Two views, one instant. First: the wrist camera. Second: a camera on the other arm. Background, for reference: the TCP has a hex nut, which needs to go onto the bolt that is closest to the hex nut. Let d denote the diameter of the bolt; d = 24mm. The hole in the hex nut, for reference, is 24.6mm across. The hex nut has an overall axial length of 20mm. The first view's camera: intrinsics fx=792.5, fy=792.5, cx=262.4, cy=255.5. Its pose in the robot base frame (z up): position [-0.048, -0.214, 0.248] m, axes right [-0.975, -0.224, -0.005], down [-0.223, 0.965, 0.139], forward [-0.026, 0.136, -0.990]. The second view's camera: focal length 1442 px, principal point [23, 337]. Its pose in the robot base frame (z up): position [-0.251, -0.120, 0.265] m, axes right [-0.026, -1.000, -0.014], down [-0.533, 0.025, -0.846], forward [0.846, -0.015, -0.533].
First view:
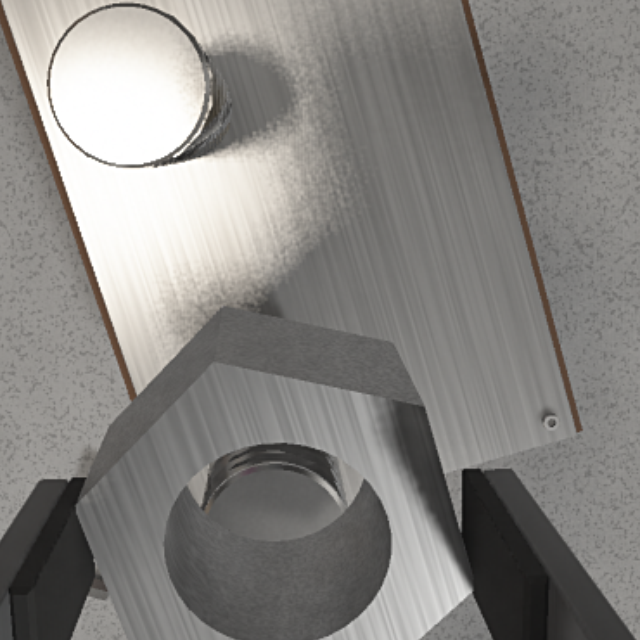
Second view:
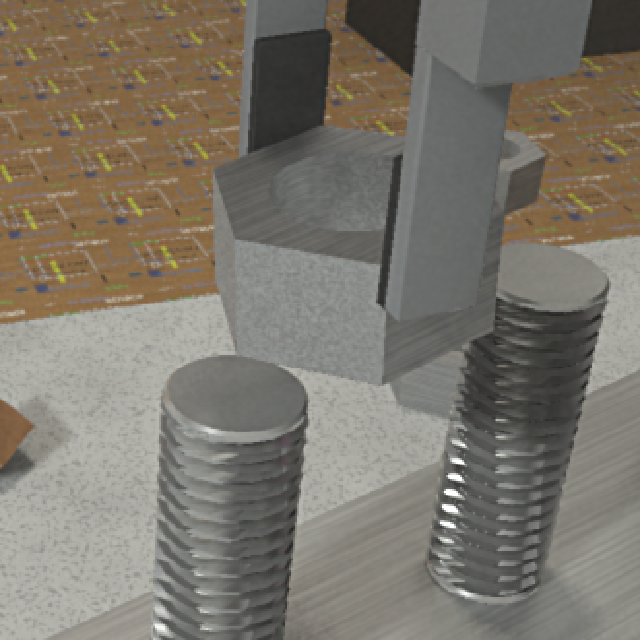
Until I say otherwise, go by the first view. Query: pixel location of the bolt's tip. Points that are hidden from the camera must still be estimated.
[275, 537]
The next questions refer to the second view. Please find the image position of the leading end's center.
[348, 304]
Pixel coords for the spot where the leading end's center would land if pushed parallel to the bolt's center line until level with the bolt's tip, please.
[339, 374]
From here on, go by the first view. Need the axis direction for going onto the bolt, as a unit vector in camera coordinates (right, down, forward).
[0.01, -0.14, 0.99]
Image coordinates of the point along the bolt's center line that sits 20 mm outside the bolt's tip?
[277, 614]
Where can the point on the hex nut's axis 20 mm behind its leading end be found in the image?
[277, 545]
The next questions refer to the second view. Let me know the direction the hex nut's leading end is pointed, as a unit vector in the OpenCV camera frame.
[0.09, 0.83, 0.55]
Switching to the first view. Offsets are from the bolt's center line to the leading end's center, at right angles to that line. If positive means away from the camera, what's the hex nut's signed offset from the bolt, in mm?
-17.9 mm
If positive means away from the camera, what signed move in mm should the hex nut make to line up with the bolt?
+17.9 mm
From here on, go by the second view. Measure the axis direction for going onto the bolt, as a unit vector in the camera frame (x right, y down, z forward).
[0.01, 0.85, 0.53]
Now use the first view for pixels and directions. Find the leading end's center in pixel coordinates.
[274, 458]
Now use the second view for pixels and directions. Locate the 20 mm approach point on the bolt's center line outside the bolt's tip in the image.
[244, 282]
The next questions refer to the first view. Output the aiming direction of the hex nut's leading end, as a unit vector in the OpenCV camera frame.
[0.00, -0.22, 0.97]
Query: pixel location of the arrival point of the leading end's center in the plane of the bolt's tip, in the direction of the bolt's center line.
[273, 424]
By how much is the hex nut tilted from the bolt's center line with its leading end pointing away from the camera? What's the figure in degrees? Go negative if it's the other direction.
-4.9
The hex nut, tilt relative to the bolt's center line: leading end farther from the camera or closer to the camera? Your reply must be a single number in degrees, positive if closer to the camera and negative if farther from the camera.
4.9
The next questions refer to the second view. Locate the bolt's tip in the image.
[235, 392]
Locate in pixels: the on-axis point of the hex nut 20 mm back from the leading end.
[352, 192]
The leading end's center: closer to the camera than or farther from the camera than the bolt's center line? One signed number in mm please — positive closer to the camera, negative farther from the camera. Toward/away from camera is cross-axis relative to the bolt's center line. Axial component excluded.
-8.2
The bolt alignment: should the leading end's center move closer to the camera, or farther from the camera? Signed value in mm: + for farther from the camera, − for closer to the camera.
-8.2
